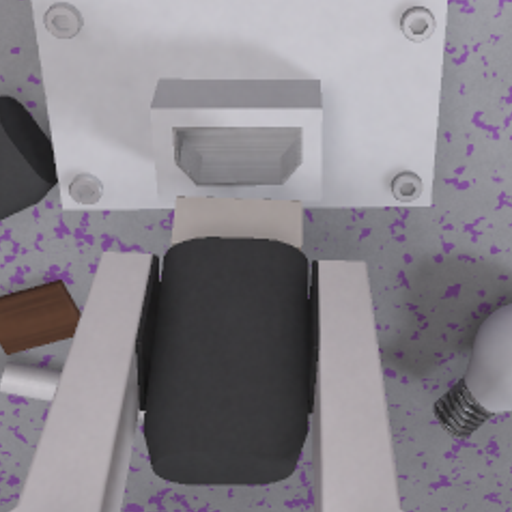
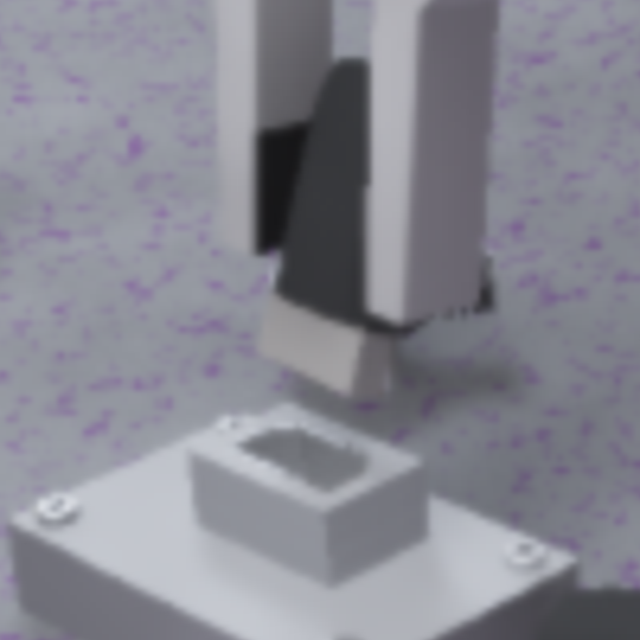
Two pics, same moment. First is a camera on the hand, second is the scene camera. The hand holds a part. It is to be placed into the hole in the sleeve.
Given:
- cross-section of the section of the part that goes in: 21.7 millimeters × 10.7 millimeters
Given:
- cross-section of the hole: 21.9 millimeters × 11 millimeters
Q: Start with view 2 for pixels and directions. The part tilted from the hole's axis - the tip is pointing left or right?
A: left
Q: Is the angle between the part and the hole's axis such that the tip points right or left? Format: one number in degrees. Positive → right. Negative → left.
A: -18
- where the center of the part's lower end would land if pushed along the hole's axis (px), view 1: [242, 185]
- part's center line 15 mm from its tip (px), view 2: [351, 278]
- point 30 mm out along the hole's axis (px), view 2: [287, 269]
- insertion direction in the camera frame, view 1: [-0.09, -0.49, 0.86]
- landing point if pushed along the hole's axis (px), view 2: [335, 439]
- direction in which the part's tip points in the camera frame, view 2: [-0.24, 0.96, 0.17]
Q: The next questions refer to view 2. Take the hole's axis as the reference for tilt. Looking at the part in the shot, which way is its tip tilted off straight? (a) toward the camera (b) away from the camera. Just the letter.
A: a
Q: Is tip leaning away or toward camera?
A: toward
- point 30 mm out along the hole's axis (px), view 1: [230, 248]
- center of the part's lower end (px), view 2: [329, 376]
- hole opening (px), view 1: [238, 156]
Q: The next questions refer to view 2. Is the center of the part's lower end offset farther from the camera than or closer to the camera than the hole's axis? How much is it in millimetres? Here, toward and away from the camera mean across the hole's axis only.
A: 4.3 mm farther
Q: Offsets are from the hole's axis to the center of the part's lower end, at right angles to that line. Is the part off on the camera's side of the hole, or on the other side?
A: the other side
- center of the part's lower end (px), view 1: [239, 215]
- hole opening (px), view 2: [305, 454]
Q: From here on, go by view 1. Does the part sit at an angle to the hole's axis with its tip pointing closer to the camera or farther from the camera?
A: closer
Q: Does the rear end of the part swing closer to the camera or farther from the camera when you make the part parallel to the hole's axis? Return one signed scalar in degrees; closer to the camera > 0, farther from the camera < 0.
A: 22
